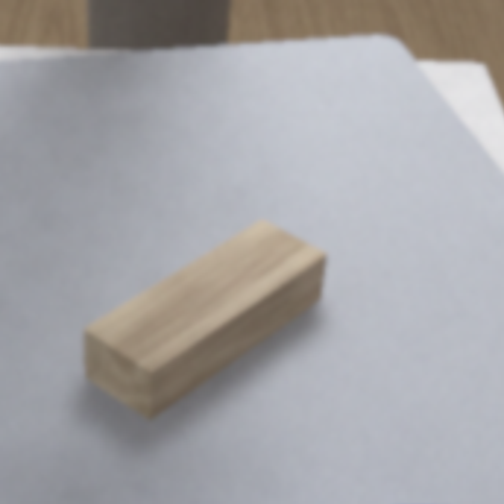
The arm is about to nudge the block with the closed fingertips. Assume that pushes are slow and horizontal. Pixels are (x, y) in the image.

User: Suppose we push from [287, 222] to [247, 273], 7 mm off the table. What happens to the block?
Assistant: It slides along with almost no turn.
